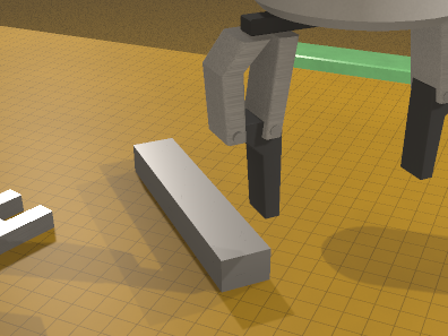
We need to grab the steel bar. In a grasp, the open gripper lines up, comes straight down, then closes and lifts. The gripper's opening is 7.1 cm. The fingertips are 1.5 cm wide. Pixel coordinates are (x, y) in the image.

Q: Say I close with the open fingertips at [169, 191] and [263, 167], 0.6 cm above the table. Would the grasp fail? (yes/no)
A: yes
